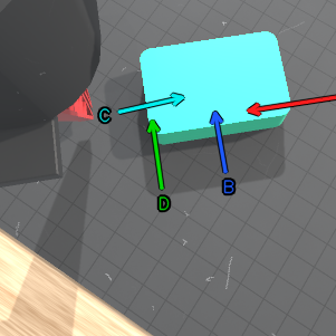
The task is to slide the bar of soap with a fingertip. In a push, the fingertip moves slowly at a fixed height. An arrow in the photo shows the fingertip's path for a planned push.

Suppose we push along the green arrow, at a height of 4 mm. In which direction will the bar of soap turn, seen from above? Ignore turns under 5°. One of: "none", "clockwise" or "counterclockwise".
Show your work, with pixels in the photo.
The push goes from [161, 188] to [152, 121].
In the photo, it goes mostly up.
The center of mass is at [213, 88]. Projected to the push's height, it's at [213, 93].
The push's line passes left of the center of mass.
Pushing up, left of the center of mass, turns it clockwise.
Answer: clockwise
